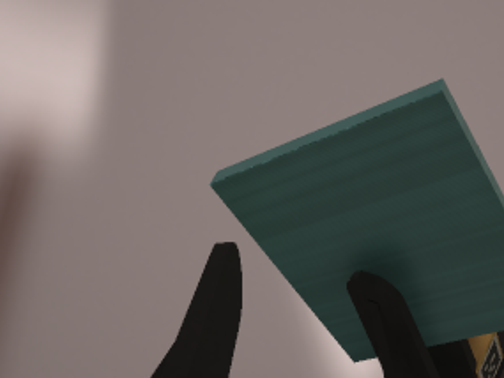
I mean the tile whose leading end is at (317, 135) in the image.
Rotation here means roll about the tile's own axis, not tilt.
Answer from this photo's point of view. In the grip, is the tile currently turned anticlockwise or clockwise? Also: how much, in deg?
25° anticlockwise
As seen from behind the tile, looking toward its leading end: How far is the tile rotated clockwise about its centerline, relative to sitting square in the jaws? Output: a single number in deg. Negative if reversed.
25
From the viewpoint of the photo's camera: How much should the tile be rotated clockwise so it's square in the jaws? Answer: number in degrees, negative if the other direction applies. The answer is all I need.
25
